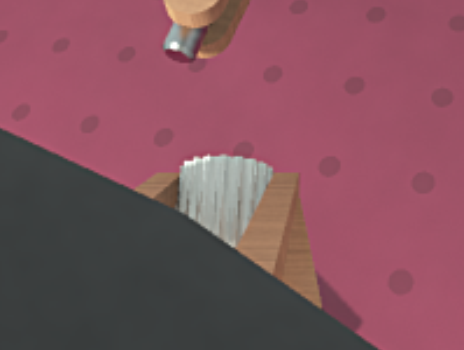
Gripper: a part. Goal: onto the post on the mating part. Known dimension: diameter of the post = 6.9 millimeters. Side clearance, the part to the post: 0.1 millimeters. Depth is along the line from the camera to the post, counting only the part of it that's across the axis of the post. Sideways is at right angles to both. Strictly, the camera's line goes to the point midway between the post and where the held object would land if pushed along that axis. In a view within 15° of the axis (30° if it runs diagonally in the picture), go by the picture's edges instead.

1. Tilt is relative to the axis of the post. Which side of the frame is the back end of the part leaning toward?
Right
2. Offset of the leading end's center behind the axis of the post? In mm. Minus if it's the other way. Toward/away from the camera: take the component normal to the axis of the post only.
7.0
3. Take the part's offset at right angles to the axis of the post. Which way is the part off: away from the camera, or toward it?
away
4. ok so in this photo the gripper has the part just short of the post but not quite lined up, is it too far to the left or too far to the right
too far to the right
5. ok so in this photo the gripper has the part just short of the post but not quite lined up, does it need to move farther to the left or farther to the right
farther to the left
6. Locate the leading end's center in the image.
(228, 170)
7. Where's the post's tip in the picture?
(177, 55)
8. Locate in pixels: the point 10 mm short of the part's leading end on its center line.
(223, 221)
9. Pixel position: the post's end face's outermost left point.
(164, 50)
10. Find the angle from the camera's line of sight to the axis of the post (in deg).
66
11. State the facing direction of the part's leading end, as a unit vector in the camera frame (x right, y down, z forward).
[0.00, -0.87, 0.48]
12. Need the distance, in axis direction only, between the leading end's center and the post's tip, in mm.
15.6
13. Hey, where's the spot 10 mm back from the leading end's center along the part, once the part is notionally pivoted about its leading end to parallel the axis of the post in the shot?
(209, 218)
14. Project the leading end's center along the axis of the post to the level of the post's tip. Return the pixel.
(254, 103)
